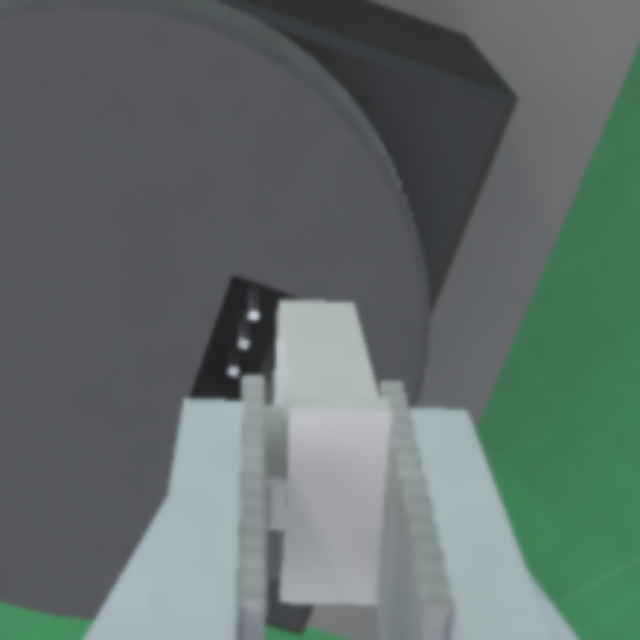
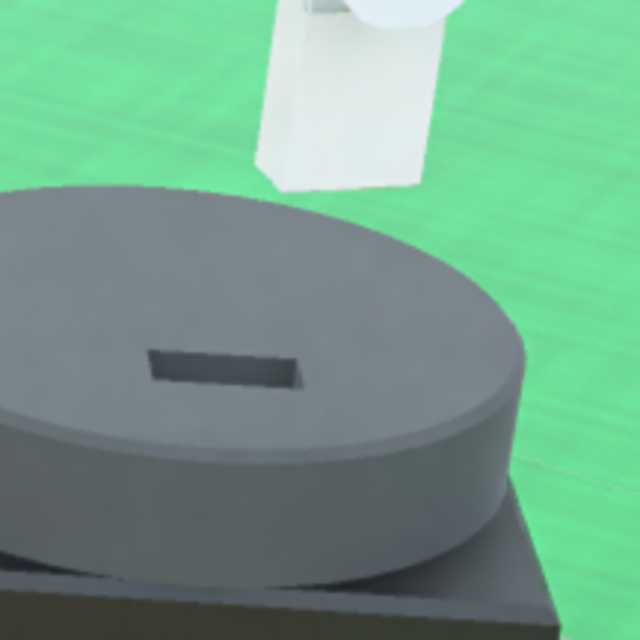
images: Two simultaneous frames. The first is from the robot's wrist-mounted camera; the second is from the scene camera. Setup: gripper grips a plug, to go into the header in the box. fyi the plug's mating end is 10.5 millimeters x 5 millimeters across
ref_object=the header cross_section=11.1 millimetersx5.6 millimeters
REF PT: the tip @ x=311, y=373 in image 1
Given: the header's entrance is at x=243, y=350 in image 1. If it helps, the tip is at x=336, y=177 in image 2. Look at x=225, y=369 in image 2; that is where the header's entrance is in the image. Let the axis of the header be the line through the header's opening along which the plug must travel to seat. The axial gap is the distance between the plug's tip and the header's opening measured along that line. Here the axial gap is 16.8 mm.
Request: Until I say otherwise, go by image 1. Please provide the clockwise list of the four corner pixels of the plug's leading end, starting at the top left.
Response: x=278, y=298, x=353, y=301, x=343, y=444, x=271, y=443
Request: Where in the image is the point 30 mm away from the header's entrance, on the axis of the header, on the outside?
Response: x=239, y=512
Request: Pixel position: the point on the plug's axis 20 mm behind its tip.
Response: x=333, y=498
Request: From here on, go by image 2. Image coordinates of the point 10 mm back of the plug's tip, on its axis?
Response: x=356, y=47
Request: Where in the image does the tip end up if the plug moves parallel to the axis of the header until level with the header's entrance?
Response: x=305, y=391
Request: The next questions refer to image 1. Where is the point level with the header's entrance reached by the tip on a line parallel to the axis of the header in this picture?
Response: x=304, y=298
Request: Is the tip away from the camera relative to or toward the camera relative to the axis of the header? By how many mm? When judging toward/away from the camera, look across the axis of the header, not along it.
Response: toward, 4.1 mm
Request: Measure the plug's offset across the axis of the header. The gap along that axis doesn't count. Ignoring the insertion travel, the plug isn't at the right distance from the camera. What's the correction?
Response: Move it farther from the camera.
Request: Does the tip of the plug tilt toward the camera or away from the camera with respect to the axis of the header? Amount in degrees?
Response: toward, 1°
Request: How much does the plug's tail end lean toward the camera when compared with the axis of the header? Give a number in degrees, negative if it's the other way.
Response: -1
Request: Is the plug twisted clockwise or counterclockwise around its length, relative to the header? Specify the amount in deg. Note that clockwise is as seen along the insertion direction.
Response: counterclockwise, 17°
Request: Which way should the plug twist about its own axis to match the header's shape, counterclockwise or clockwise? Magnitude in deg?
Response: clockwise, 17°
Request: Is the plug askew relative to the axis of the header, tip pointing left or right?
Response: left
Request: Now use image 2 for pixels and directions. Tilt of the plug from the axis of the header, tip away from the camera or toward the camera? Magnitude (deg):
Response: away, 2°
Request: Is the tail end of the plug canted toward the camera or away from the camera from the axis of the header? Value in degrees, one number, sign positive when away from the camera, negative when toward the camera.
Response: -2
